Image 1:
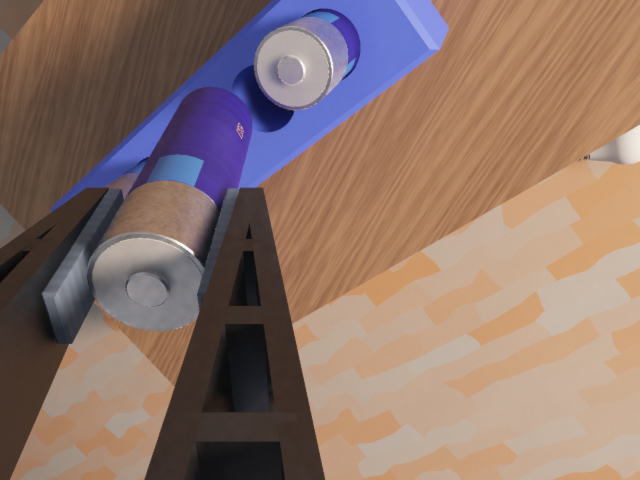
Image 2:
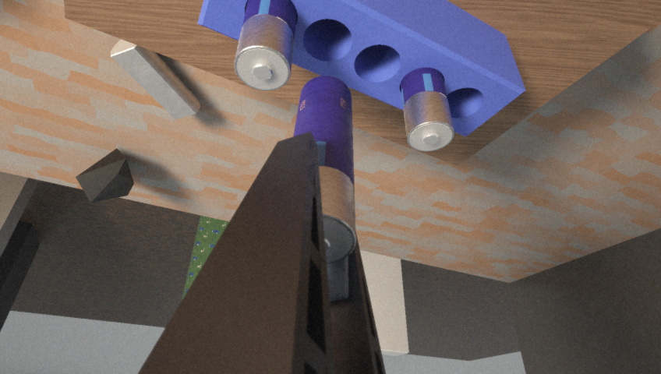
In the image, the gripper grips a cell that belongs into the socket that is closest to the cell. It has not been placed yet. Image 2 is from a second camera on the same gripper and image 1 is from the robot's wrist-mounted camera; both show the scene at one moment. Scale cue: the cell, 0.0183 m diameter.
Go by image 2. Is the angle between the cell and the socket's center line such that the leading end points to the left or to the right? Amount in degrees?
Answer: right, 1 degree
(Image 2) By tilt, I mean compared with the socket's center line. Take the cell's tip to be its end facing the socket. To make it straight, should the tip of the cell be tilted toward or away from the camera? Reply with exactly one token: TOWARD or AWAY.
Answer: TOWARD
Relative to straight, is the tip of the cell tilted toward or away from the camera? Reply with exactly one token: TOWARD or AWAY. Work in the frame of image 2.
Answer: AWAY
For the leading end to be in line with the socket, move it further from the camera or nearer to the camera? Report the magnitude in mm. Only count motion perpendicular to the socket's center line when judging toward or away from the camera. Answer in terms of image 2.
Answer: nearer, 2.4 mm
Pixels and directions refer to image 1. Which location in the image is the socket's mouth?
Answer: [263, 99]
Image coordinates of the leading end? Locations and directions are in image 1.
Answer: [214, 123]
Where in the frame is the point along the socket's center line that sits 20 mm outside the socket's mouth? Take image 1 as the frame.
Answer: [237, 118]
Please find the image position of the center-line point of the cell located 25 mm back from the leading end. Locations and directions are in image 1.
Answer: [196, 168]
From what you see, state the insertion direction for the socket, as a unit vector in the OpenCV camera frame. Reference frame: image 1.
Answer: [0.25, -0.44, 0.86]
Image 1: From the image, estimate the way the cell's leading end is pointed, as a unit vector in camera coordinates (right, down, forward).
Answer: [0.00, -0.53, 0.84]
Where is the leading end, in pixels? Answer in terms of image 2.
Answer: [325, 99]
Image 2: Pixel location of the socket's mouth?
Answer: [327, 41]
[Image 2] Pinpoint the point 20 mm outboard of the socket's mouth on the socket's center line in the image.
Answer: [326, 76]
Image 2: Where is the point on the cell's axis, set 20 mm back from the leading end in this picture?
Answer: [323, 131]
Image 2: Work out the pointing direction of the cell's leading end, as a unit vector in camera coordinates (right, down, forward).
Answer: [0.03, -0.67, 0.74]
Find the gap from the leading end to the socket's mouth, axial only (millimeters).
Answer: 29.0 mm
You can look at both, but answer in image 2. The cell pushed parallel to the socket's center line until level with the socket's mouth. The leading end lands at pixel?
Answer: [327, 46]
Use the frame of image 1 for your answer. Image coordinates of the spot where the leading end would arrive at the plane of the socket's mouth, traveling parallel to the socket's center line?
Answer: [255, 95]
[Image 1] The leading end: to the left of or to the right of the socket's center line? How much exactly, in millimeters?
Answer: left, 2.1 mm
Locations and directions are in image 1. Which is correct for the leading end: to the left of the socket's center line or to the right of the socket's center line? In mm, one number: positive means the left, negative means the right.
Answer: +2.1
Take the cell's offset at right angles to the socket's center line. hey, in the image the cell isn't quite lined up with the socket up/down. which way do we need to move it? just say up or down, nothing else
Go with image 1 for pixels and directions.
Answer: down
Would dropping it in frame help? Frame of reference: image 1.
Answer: Yes
